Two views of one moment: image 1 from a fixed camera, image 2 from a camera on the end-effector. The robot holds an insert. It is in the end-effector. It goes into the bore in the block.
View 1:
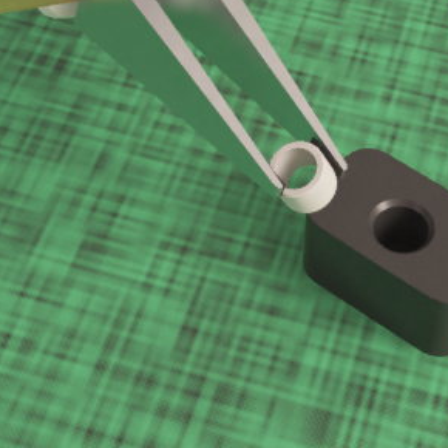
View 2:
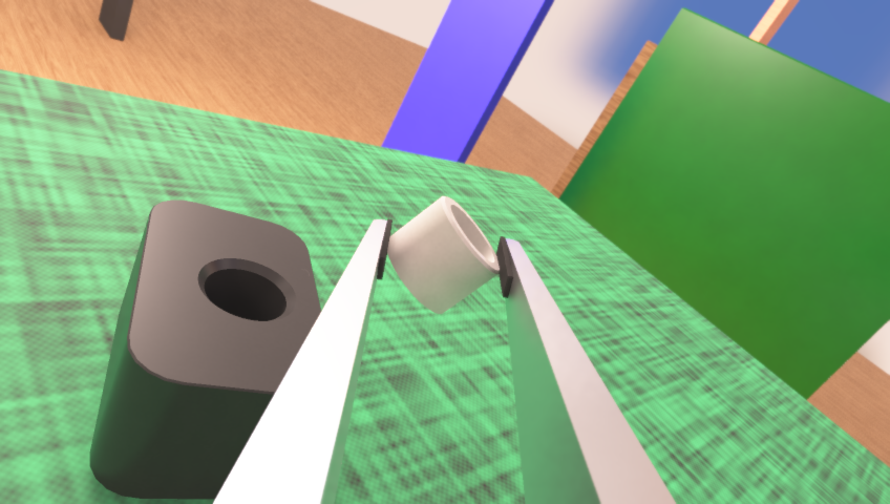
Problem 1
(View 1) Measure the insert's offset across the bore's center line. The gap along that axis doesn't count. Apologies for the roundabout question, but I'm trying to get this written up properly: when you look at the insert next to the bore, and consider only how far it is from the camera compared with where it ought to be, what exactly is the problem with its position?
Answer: It's too close to the camera
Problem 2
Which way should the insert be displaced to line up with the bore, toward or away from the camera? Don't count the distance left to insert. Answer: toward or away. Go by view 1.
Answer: away
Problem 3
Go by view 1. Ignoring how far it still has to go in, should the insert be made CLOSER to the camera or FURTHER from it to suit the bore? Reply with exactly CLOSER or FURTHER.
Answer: FURTHER
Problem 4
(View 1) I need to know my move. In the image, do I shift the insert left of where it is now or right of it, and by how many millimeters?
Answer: Right of it, 34.9 mm
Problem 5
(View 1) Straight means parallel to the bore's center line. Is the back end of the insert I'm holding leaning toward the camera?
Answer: Yes.
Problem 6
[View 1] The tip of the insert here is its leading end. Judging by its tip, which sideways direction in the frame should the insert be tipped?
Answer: Left
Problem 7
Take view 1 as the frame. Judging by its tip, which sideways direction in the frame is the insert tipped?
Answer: Right
